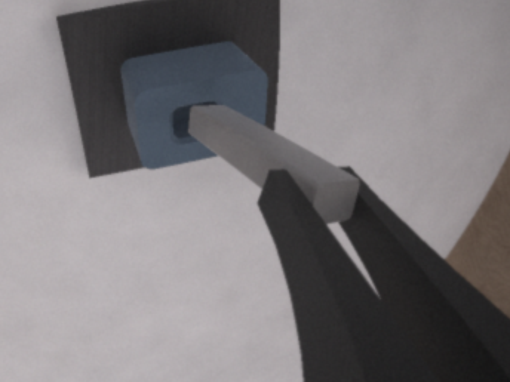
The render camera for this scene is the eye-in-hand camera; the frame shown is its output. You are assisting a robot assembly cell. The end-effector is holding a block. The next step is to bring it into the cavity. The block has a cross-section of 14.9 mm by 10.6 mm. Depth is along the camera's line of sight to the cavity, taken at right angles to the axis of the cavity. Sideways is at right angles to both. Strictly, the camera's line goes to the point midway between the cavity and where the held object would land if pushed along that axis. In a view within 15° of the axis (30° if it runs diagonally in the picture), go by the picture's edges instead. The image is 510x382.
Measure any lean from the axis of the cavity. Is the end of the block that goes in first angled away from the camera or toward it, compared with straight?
away
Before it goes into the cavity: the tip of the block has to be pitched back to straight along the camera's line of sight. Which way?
Toward the lens
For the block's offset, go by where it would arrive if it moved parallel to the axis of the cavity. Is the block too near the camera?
Yes
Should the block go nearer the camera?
No
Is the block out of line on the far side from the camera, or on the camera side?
On the camera side, 5.1 mm.
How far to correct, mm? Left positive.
3.8 mm
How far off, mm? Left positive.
-3.8 mm
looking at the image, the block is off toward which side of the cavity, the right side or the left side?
the right side
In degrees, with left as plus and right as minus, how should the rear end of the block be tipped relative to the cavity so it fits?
+12.8°
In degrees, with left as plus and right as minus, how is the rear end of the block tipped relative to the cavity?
-12.8°
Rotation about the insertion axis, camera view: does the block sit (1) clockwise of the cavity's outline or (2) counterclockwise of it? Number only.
1
